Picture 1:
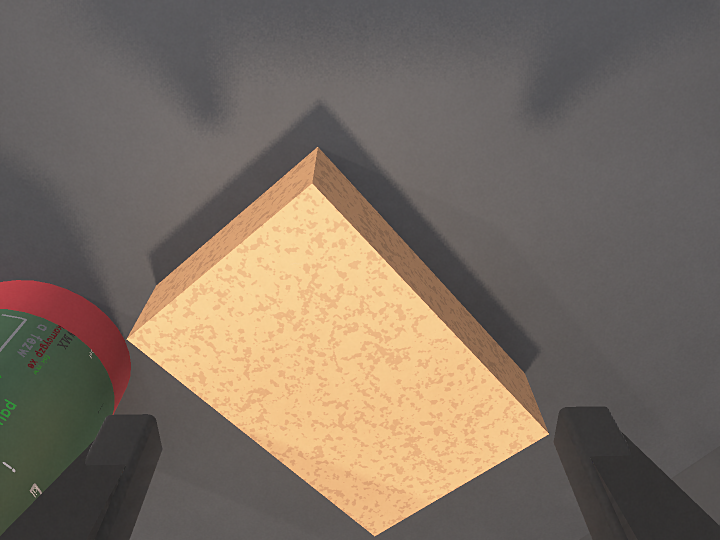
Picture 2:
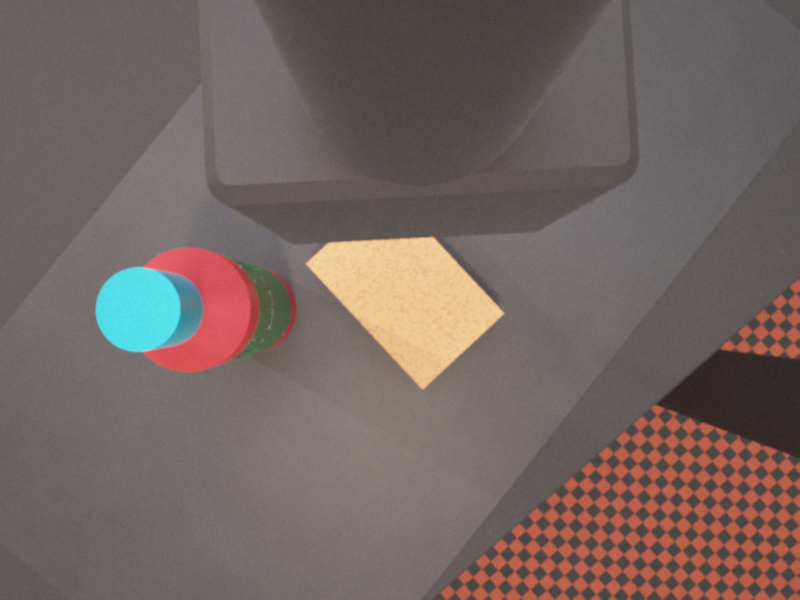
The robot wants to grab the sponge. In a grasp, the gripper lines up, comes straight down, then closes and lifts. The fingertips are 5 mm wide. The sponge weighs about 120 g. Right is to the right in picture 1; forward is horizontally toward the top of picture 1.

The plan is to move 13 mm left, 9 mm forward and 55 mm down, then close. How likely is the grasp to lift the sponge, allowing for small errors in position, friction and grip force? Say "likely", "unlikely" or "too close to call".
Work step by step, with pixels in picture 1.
Open fingertips: (161, 235) and (436, 231)
Their height above the table: 21 mm
Way in: clear.
The fingers overlap it by 5 mm from their tips.
They meet a corner or a slope.
That's too steep for friction to hold.
Answer: unlikely

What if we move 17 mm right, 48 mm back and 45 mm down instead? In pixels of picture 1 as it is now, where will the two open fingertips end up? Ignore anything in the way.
(300, 450) and (543, 446)

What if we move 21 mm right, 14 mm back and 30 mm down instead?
(305, 380) and (600, 375)

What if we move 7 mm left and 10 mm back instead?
(127, 480) and (504, 473)

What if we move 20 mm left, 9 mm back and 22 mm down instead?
(96, 386) and (416, 381)
